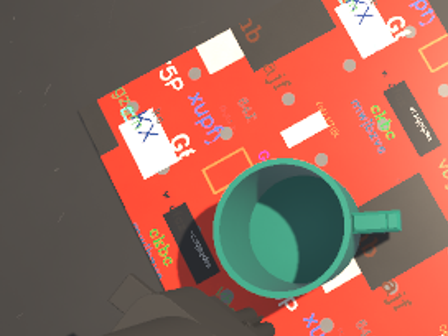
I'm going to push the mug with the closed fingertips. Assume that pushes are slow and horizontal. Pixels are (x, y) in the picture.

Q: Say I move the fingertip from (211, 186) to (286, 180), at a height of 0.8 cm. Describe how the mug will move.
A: It slides, and turns clockwise by about 30° (seen from above).
